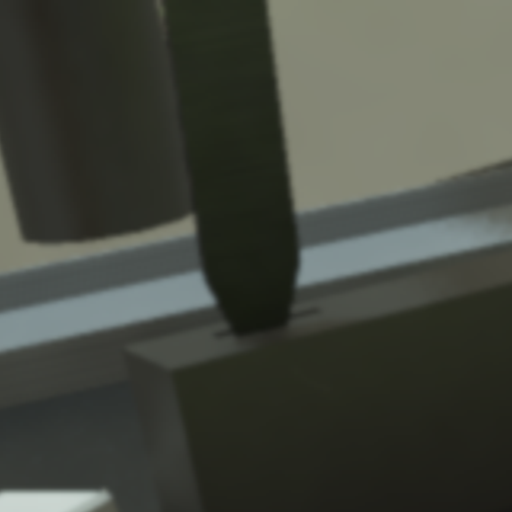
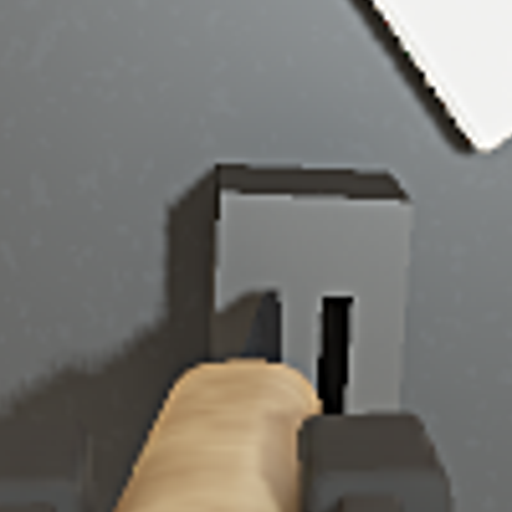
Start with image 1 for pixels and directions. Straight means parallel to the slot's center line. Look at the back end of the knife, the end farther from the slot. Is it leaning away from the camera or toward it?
Toward it
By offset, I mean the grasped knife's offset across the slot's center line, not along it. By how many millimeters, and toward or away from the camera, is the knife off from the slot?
6.7 mm toward the camera.
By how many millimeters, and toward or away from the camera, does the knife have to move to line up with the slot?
6.7 mm away from the camera.
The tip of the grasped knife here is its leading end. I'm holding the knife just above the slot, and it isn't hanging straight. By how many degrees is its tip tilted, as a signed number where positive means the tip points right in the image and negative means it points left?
-4°
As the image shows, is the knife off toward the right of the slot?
No
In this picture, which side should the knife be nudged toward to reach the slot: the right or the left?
It should be nudged toward the right.
